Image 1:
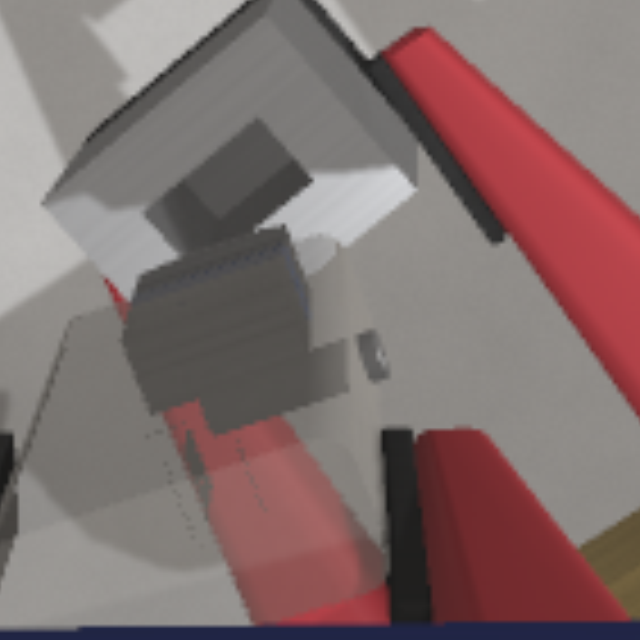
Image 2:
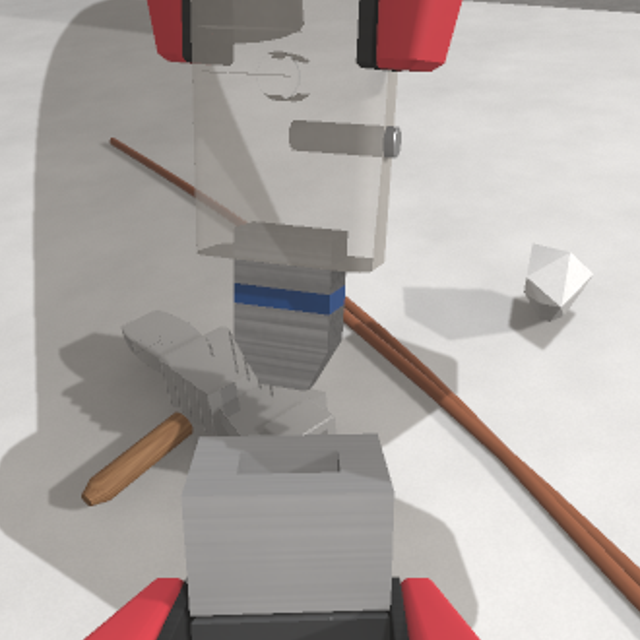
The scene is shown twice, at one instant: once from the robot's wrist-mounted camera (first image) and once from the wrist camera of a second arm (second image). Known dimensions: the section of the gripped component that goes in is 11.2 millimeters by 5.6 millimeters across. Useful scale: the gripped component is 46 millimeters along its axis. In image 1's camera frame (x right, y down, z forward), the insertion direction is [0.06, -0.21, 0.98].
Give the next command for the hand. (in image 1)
Swing the gripped component's tail end 3.4 degrees left, pivoting on its leading end. Twist it 20.9 degrees counterclockwise, as seen from its tail end. Shift the gripped component 1.7 mm left and 0.9 mm closer to the camera. Then push it straight in.
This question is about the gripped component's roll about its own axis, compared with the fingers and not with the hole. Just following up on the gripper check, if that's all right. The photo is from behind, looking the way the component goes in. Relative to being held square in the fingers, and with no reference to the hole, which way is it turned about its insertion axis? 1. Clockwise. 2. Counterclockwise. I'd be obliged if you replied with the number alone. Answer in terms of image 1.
2
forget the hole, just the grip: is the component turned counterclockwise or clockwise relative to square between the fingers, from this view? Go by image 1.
counterclockwise
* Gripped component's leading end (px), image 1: [229, 259]
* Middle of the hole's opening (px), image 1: [227, 197]
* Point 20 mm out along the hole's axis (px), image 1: [195, 281]
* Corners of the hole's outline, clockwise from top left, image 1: [141, 213], [258, 116], [314, 181], [197, 276]
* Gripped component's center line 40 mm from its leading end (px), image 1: [192, 510]
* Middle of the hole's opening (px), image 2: [289, 462]
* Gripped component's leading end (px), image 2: [287, 383]
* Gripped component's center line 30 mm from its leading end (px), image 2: [294, 109]
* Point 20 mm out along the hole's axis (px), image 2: [285, 304]
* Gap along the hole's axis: 10.9 mm
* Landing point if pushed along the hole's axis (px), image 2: [289, 468]
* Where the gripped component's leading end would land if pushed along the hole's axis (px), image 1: [244, 215]
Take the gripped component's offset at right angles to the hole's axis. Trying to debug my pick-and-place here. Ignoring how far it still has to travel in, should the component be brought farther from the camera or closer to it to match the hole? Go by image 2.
Farther
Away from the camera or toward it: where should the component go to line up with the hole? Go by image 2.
Away from it
